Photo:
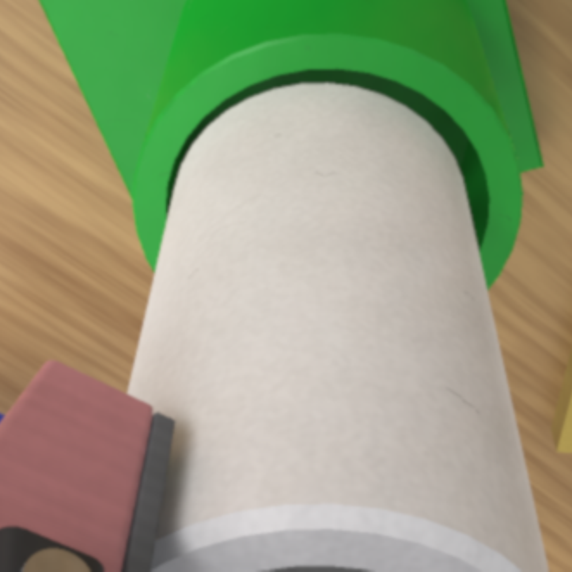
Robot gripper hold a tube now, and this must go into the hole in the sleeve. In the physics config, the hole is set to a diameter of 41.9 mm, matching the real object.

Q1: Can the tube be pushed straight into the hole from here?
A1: Yes. It's lined up and straight, so guide it straight in.
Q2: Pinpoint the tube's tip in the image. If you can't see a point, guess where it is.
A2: (319, 214)
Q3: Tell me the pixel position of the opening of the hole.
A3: (327, 214)
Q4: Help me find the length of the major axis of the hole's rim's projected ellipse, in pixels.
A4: 323
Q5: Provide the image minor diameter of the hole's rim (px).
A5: 269
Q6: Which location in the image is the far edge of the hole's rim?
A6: (327, 339)
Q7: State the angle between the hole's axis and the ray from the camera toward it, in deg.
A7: 33
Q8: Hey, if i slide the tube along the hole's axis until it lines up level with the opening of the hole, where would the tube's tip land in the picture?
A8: (319, 208)
